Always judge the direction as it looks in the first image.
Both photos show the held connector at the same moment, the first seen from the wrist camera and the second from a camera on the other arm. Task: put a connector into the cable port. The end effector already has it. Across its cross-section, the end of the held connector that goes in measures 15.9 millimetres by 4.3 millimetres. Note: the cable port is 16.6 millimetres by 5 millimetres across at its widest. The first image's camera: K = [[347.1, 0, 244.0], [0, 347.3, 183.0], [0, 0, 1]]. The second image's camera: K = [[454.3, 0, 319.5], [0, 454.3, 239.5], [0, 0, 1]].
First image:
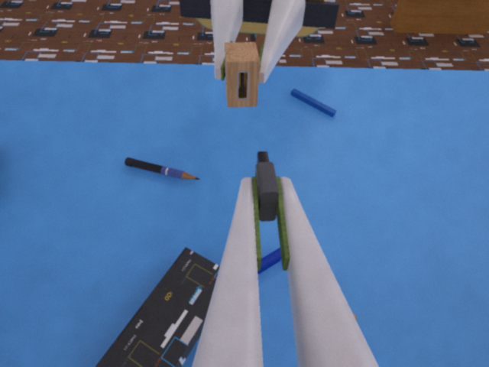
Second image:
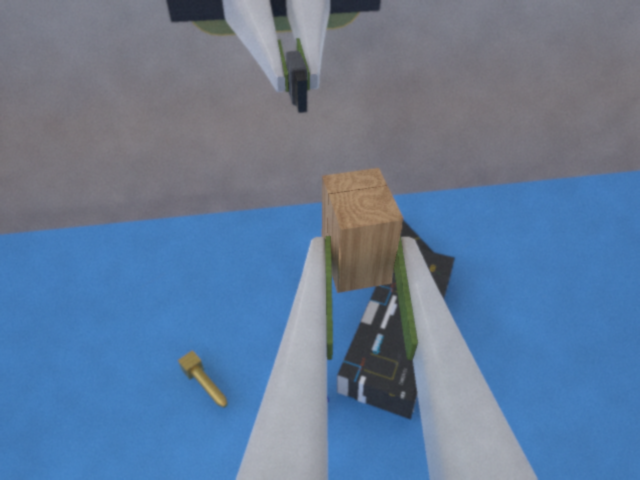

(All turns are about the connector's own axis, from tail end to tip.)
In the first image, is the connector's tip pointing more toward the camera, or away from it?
away
